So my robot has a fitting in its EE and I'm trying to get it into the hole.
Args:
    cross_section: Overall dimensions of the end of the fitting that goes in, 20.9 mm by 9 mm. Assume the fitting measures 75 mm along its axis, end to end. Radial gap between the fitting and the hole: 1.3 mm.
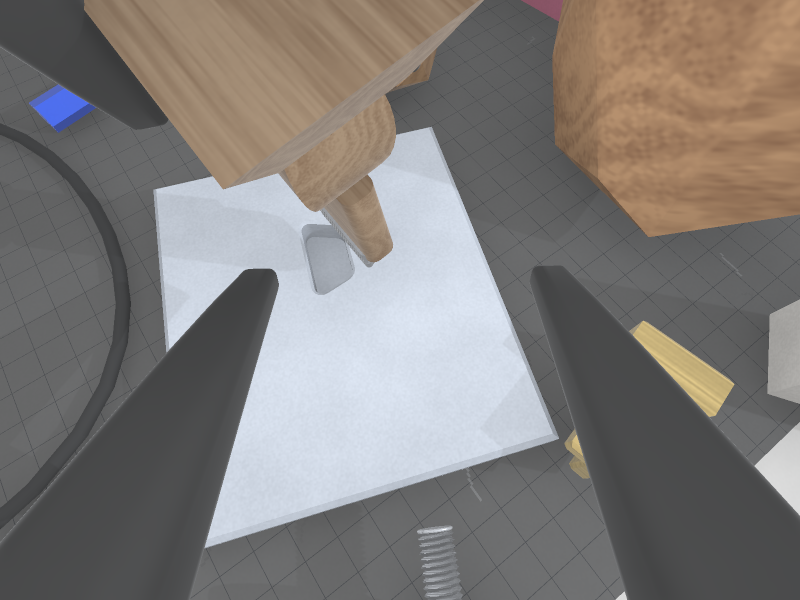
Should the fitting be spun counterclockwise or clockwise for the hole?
Clockwise

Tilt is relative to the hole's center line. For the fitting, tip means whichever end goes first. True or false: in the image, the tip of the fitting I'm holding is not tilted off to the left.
True

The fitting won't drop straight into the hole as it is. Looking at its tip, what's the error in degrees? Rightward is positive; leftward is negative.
+7°

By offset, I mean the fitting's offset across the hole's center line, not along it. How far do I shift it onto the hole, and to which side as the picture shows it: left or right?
10 mm to the left

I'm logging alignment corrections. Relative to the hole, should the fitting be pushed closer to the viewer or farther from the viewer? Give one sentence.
It should be pushed farther from the viewer.

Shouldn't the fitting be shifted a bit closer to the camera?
No

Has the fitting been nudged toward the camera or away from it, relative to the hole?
Toward it

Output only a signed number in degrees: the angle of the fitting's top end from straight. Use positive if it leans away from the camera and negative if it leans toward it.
-7

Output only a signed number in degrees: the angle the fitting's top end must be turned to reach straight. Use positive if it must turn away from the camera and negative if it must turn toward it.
7
